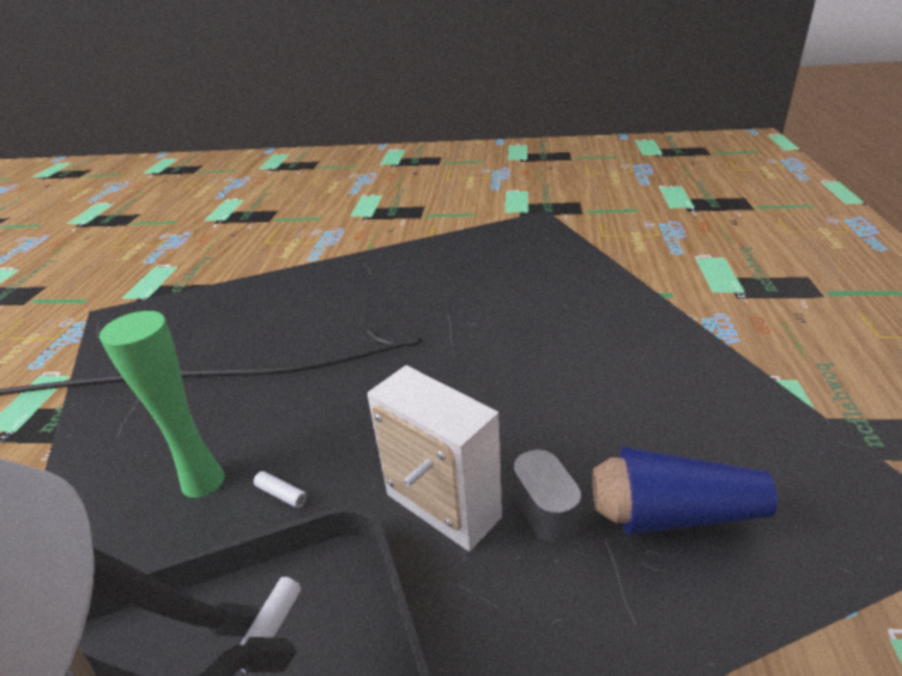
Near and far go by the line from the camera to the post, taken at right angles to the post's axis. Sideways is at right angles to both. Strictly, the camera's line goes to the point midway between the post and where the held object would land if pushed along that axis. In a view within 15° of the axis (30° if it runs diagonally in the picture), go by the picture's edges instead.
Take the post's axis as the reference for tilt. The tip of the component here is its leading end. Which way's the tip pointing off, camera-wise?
Away from the camera.
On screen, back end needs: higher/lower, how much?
Higher, 19°
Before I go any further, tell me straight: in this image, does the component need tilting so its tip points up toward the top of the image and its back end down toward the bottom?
No
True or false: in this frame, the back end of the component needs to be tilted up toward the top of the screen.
True
